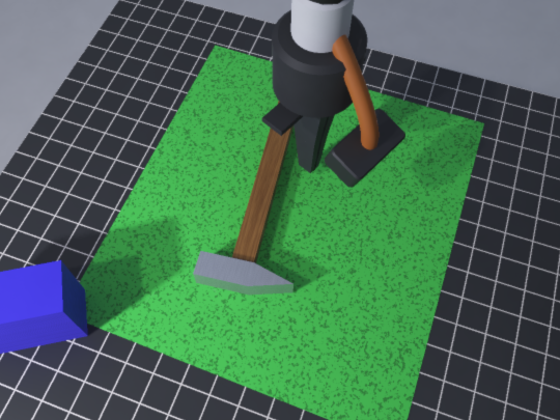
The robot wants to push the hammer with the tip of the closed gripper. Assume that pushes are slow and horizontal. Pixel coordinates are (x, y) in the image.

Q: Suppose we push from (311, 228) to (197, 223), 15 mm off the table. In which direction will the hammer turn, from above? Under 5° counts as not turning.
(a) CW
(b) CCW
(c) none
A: b

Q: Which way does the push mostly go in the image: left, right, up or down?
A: left
